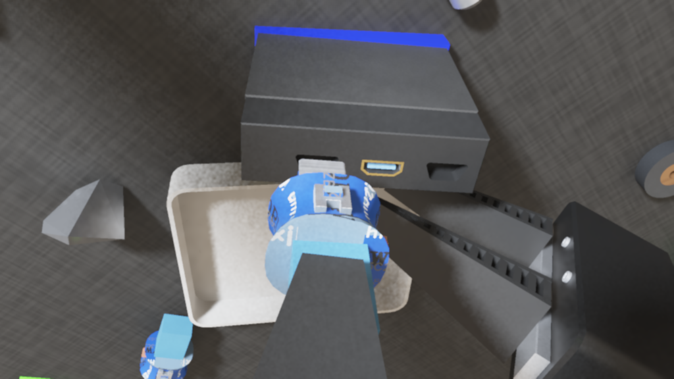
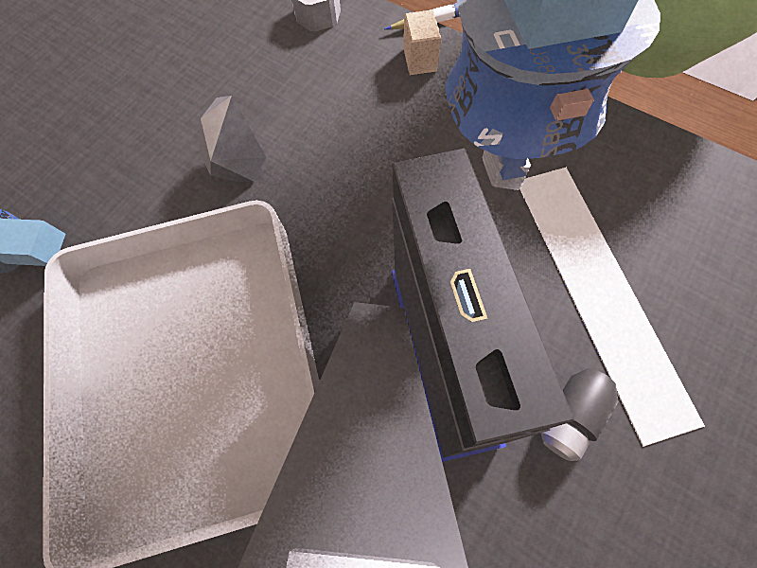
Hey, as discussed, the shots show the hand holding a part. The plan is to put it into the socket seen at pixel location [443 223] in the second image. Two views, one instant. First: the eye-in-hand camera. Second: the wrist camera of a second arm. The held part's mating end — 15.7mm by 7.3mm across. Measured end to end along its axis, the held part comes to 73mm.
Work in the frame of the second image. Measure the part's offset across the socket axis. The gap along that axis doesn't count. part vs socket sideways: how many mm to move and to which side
12 mm, left
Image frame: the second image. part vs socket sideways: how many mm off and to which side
12 mm, right
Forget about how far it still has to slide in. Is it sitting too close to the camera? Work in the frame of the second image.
No
